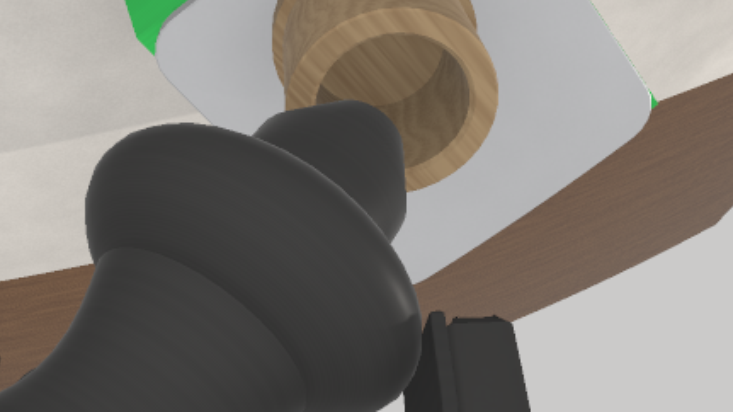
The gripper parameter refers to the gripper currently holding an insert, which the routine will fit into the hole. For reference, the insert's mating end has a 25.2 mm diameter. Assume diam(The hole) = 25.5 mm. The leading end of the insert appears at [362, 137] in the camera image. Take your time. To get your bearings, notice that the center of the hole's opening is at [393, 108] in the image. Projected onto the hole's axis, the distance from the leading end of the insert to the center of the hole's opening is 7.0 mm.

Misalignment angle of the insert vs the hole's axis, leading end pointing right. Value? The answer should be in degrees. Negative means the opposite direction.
+33
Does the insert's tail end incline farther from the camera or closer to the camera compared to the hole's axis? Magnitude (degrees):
1° farther
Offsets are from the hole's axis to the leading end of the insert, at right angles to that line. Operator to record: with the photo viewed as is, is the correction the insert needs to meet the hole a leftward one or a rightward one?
Rightward
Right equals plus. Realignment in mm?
6 mm
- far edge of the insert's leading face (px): [371, 172]
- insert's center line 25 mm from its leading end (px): [277, 243]
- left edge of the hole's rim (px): [317, 126]
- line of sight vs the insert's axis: 47°
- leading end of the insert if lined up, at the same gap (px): [400, 130]
